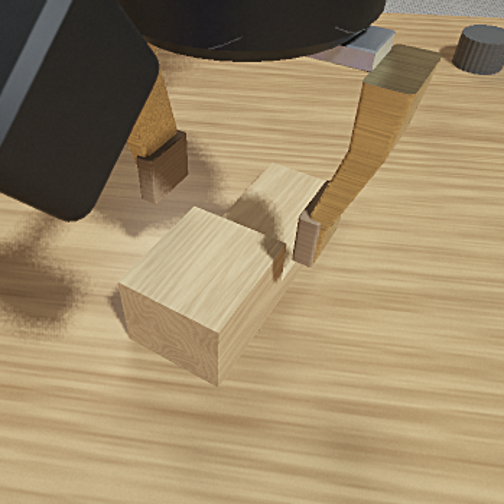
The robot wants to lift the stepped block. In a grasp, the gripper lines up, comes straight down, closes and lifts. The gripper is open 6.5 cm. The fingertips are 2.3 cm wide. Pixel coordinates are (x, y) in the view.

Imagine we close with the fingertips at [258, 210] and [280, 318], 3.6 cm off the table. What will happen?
It slips out as the fingers close.
